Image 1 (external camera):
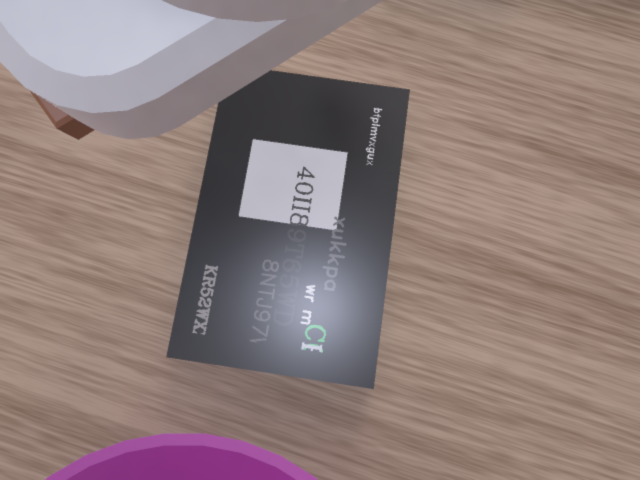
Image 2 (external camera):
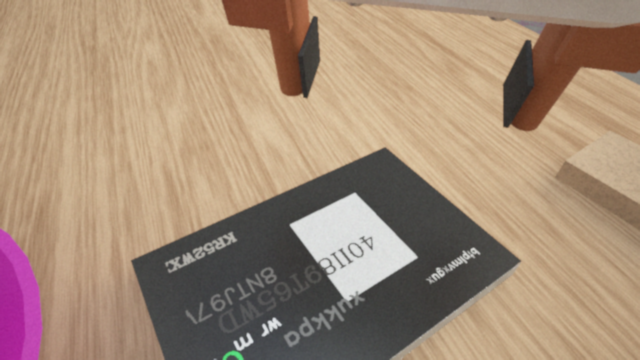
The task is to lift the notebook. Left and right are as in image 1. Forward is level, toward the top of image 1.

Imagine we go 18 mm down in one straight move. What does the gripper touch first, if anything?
Nothing
